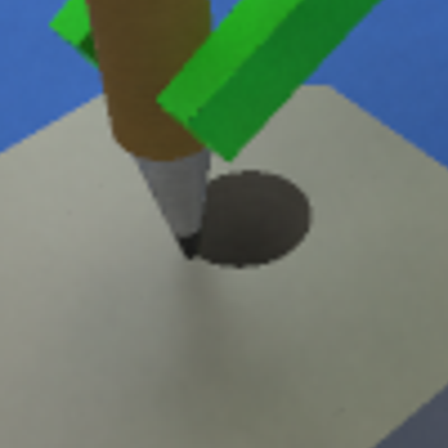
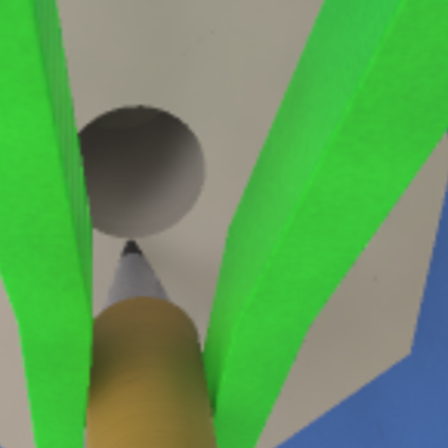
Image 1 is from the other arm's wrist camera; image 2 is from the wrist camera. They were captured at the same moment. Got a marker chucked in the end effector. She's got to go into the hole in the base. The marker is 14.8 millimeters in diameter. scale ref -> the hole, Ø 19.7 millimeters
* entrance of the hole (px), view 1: (245, 217)
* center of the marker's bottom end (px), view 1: (190, 256)
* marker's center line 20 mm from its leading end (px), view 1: (175, 161)
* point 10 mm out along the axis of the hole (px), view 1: (240, 171)
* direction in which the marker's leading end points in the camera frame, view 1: [-0.07, 0.71, 0.70]
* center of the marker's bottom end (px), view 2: (130, 243)
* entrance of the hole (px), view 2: (133, 174)
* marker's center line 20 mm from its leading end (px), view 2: (138, 316)
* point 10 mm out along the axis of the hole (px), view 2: (138, 205)
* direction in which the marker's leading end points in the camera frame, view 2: [0.02, -0.60, 0.80]
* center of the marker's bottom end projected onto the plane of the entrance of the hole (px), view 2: (130, 243)
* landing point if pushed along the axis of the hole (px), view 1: (190, 257)

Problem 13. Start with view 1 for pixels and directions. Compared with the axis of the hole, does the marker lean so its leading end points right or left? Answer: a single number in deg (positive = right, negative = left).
1

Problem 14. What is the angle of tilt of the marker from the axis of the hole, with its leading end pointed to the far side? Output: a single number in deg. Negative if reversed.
0

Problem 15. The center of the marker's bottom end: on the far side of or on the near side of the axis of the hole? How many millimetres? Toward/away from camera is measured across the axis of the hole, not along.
6.4 mm to the near side

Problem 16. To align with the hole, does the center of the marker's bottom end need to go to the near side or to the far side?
far side

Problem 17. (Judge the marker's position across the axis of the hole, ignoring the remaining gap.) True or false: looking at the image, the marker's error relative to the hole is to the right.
False

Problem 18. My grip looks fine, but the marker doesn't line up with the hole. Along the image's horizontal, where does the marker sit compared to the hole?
To the left of it.
